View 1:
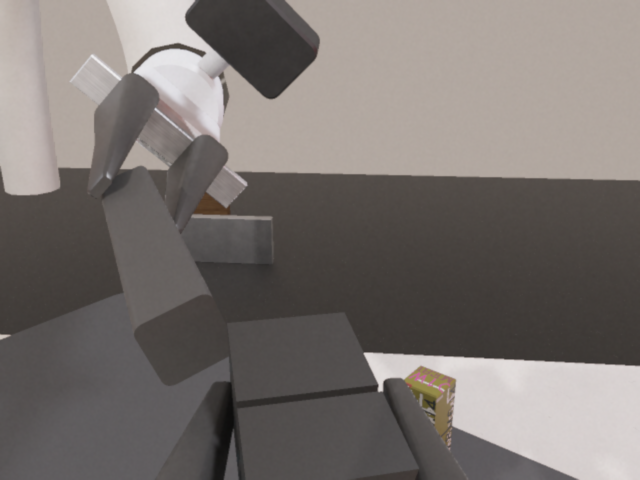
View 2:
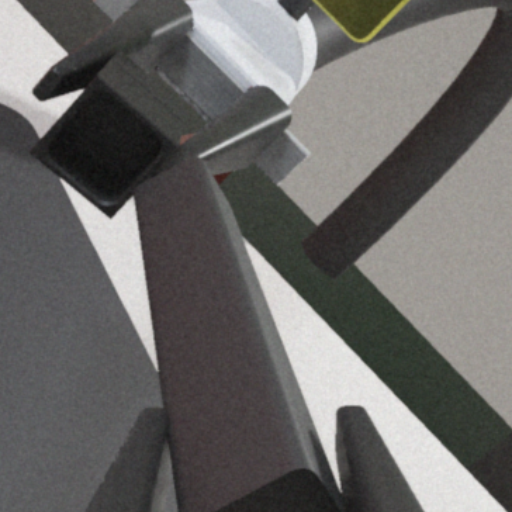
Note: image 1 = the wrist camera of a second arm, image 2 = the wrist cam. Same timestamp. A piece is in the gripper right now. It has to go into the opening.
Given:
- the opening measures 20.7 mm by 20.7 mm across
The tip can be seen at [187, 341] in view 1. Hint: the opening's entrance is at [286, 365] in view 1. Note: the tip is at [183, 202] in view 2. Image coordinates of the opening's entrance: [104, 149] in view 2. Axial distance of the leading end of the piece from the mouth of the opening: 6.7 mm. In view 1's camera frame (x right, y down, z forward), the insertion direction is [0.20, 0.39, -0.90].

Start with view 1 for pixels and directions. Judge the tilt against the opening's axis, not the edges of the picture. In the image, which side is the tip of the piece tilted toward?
Right

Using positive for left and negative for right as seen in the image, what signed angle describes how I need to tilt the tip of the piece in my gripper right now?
11.2°

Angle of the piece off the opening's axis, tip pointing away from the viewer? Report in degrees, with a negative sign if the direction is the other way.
1.3

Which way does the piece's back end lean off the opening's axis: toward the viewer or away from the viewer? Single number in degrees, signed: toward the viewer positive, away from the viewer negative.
1.3

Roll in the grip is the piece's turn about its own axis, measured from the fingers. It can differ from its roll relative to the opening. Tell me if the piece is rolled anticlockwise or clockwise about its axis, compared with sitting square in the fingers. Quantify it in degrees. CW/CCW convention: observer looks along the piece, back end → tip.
Anticlockwise, 26.2°

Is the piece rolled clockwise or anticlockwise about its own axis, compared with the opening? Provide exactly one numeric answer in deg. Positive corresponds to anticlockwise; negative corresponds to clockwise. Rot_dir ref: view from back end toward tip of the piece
-19.5

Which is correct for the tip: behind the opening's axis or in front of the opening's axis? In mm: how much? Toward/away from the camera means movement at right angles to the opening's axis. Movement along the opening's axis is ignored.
In front, 6.0 mm

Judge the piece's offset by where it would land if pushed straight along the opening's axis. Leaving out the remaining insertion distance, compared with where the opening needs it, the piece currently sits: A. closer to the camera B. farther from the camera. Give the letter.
A
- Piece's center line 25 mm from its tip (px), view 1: [167, 289]
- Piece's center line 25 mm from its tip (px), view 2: [196, 253]
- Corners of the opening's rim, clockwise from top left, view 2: [98, 87], [166, 147], [109, 208], [41, 152]
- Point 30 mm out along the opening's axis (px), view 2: [84, 185]
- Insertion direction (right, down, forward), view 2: [-0.06, -0.31, 0.95]
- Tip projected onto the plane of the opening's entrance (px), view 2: [184, 193]
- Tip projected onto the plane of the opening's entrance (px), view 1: [187, 358]

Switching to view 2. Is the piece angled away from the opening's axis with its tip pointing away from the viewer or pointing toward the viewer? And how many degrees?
Toward, 4.2°

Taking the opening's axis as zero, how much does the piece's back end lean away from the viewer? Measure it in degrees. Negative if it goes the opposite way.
4.2
